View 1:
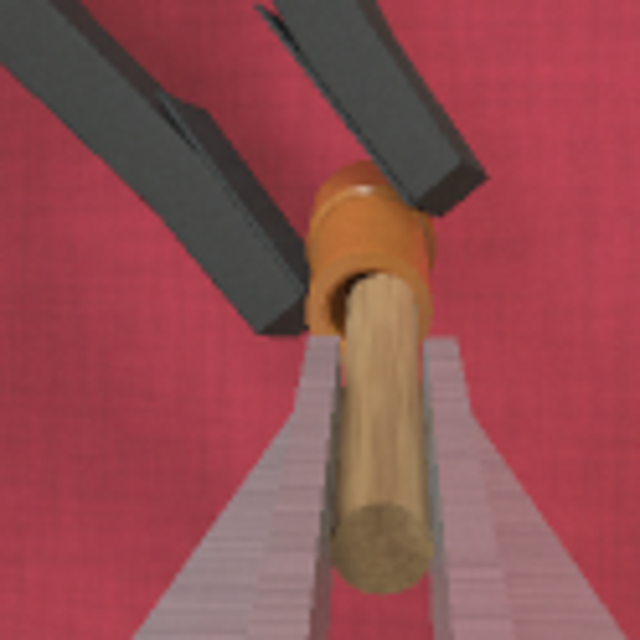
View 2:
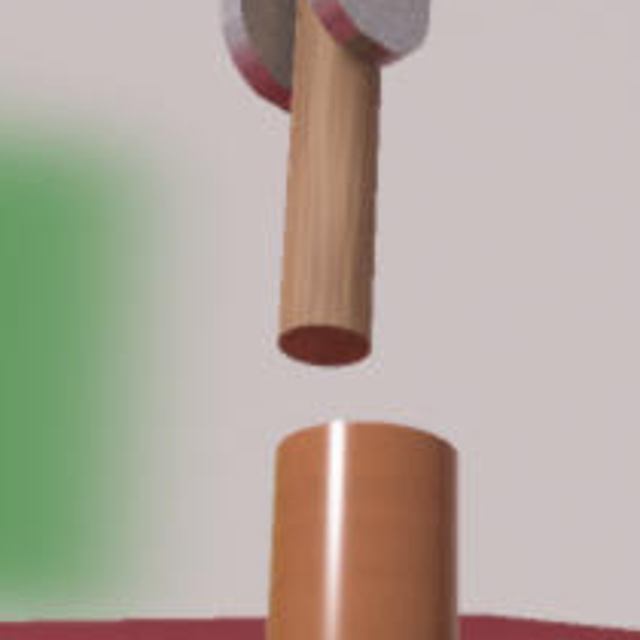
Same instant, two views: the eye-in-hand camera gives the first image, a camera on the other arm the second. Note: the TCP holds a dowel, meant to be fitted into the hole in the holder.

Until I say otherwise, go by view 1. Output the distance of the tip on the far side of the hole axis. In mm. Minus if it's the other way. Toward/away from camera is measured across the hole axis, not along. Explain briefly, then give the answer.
View 1: tip at (382, 307), hole at (369, 311)
View 2: tip at (324, 346), hole at (367, 457)
Let g be the gap along the axis, d the offset away from view 1's camera, and s the offset to the right in view 1
s ≈ 1.5 mm
In view 1 it looks -0.6 mm out along the axis: 0.33 g + 0.94 d - 0.01 s = -0.6
In view 2 it looks 9.4 mm out along the axis: 0.93 g - 0.25 d - 0.27 s = 9.4
Solving: g = 9.5 mm, d = -4.0 mm
Answer: -4.0
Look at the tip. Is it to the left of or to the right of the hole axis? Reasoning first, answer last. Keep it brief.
Tip at (382, 307), hole at (369, 311)
Gap along the axis ≈ 9.5 mm
Pushed straight in, it lands at (382, 282)
Its miss has a component of 12.4 px right
Scale that way ≈ 8.1 px/mm
Offset = 12.4 / 8.1 = 1.5 mm
Answer: Right
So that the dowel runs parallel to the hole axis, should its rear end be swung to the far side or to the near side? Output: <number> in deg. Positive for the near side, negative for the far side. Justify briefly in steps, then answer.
If it were straight, the dowel would be seen about 19° from end-on
It's seen about 20° from end-on
Its rear end leans 20 - 19 = 1° to the far side, so its tip points to the near side
Answer: +1
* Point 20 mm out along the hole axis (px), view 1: (367, 371)
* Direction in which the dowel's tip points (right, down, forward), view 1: [0.01, -0.28, 0.96]
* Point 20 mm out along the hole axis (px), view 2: (373, 248)
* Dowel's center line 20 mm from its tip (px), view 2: (334, 146)
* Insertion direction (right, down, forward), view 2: [0.00, 0.96, -0.29]
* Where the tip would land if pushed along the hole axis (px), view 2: (321, 449)
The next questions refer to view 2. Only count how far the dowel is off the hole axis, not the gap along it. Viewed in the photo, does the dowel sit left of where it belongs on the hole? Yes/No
Yes
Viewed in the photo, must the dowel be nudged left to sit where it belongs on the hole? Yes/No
No
